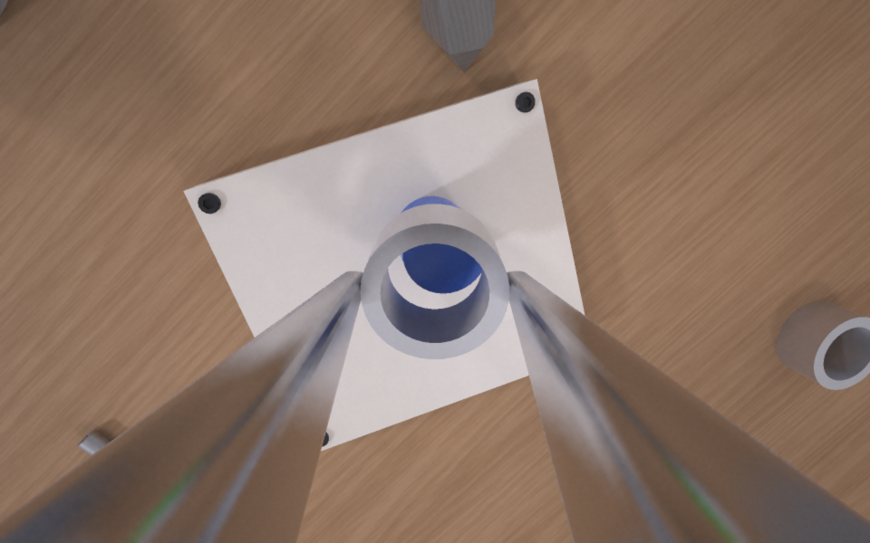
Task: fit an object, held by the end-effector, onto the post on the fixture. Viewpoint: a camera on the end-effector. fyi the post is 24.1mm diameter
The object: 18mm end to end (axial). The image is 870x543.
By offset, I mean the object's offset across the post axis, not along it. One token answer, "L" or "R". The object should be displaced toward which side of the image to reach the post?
R
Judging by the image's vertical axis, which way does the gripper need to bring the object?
Up
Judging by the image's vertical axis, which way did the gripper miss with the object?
Down
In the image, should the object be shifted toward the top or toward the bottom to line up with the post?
Toward the top
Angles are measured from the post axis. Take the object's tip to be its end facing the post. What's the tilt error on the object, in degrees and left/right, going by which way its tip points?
10° right
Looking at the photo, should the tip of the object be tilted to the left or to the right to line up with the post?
To the left.
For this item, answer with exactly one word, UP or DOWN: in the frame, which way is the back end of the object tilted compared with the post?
DOWN
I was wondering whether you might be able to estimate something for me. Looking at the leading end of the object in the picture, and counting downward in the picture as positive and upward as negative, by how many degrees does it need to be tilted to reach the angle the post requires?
+4°
